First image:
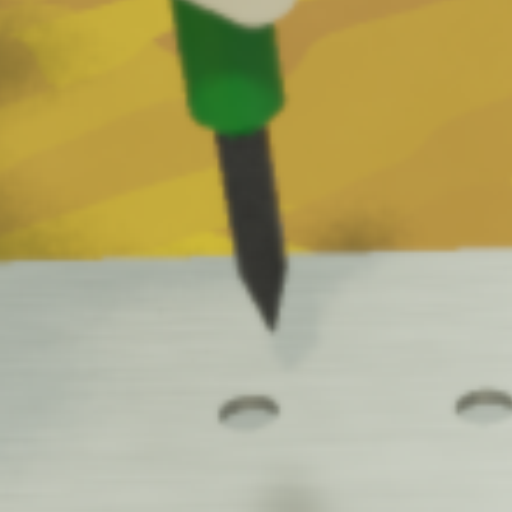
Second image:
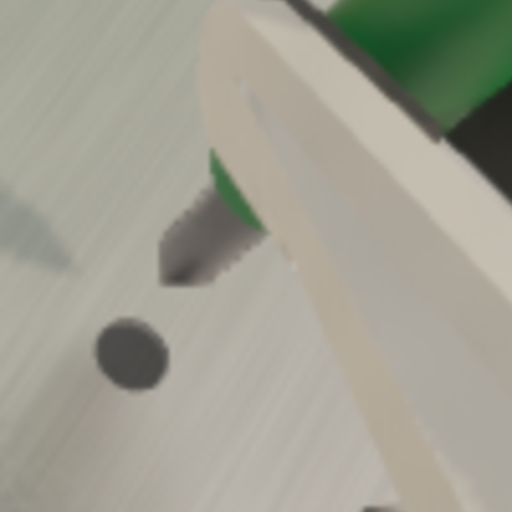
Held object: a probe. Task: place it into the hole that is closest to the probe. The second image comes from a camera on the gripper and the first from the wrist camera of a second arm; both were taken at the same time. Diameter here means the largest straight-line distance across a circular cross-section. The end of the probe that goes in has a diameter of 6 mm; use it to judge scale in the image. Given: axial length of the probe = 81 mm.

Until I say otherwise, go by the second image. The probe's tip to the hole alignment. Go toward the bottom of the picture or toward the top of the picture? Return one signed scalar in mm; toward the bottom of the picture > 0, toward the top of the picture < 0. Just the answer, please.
+3.8
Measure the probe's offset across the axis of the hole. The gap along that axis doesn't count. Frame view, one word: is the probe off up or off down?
up
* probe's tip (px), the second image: (162, 281)
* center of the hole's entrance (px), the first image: (248, 412)
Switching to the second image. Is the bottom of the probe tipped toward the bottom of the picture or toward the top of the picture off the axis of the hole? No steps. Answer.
up
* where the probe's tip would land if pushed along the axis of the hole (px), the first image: (280, 404)
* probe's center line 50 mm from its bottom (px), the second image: (385, 70)
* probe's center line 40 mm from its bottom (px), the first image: (224, 24)
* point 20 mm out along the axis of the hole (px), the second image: (185, 285)
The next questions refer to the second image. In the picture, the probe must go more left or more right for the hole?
More left
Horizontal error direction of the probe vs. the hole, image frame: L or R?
R
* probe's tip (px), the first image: (272, 330)
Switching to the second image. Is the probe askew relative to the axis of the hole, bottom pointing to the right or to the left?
left
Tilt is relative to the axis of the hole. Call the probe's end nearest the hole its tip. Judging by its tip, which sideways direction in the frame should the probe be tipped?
Right
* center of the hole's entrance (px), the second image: (132, 354)
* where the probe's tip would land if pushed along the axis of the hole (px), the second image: (136, 316)
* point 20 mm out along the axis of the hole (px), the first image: (231, 266)
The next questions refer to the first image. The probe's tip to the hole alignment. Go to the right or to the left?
left
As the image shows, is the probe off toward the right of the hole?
Yes
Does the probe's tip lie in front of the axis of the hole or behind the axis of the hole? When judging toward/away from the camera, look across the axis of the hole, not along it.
behind
